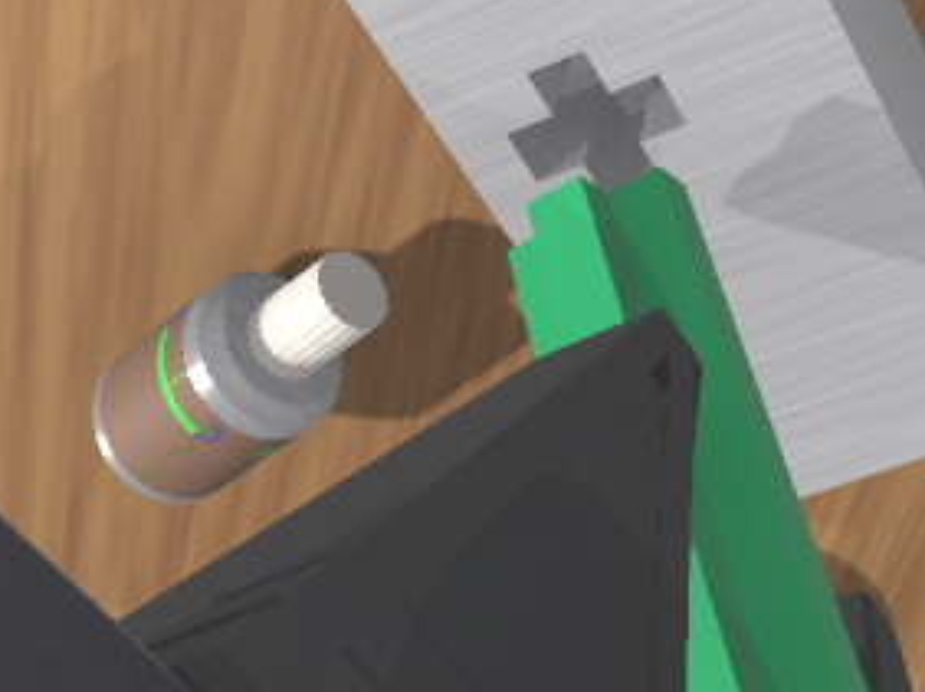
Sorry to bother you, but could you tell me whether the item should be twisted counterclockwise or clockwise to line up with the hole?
Clockwise
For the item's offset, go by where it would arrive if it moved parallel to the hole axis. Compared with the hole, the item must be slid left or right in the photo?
Left
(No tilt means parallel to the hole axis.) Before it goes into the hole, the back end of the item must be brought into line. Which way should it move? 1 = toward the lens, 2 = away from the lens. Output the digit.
1
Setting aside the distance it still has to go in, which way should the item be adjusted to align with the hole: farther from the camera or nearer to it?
Nearer
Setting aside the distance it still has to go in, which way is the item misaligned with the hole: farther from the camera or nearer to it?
Farther
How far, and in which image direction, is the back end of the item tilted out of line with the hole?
27° to the right
